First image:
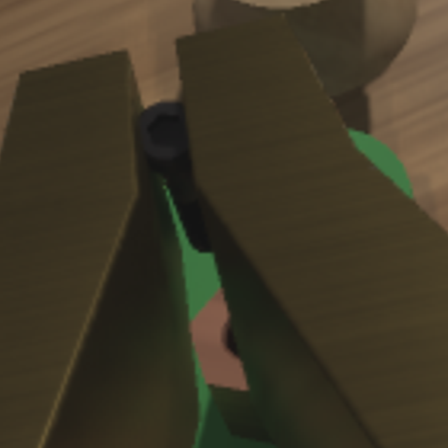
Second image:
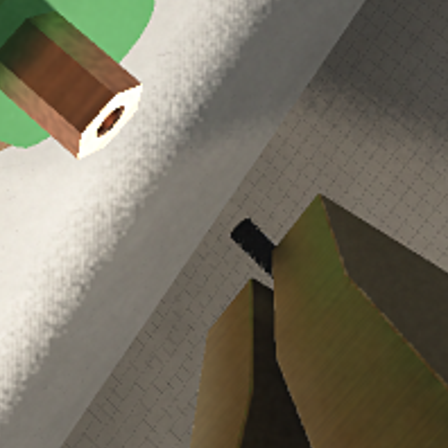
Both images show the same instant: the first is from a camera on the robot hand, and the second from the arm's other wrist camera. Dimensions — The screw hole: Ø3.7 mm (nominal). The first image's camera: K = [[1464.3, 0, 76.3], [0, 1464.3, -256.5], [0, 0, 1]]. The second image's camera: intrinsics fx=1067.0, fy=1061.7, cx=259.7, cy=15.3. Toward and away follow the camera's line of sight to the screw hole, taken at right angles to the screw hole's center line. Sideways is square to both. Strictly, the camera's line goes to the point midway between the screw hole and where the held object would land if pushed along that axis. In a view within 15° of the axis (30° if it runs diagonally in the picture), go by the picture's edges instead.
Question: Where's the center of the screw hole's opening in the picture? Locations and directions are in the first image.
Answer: (245, 336)
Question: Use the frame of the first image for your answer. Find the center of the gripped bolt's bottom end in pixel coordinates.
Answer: (206, 235)
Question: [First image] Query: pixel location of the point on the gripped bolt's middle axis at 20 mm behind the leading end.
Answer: (168, 136)
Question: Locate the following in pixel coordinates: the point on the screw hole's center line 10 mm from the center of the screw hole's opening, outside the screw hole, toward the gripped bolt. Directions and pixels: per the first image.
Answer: (226, 289)
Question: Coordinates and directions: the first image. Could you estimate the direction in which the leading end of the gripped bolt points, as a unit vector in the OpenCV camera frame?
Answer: [0.20, 0.60, 0.77]
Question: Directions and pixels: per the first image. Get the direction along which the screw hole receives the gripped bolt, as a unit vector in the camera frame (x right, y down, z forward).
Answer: [0.24, 0.67, 0.70]
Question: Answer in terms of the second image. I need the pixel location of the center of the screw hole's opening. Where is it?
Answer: (110, 121)
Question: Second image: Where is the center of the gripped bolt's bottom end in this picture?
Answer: (239, 227)
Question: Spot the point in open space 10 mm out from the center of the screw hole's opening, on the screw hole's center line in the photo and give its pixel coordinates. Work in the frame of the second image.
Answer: (178, 181)
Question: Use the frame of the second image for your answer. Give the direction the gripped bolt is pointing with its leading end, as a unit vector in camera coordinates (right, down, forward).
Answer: [-0.70, -0.63, 0.35]
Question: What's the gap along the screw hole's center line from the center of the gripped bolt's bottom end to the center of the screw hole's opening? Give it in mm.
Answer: 17.9 mm
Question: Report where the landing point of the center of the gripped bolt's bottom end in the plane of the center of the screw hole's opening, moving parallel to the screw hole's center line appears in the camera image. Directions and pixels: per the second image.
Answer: (115, 119)
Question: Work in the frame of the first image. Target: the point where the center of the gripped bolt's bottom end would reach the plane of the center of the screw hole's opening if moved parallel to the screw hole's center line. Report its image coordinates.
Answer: (242, 323)
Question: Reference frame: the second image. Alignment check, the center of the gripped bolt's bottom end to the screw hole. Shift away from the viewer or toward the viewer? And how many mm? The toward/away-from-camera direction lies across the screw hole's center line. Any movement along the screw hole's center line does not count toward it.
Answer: Toward, 1.0 mm
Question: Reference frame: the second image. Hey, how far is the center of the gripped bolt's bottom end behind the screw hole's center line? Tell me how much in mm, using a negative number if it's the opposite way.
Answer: 1.0
